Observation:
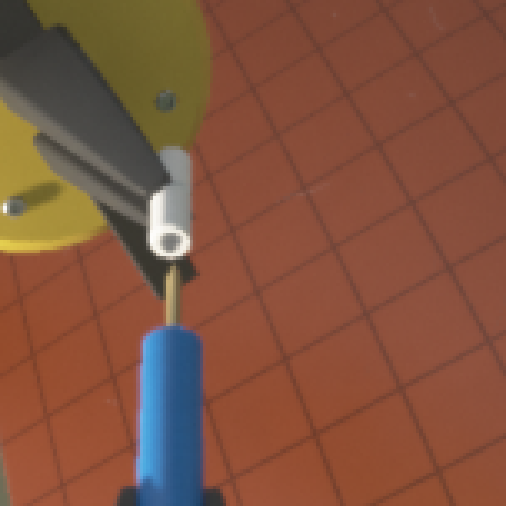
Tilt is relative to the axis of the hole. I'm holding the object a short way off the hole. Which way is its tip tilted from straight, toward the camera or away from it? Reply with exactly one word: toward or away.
toward
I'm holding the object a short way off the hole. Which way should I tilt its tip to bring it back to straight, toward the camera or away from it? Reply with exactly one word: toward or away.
away
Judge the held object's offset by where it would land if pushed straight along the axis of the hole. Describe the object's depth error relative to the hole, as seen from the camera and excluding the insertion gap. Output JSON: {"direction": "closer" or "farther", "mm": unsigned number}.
{"direction": "farther", "mm": 4.2}
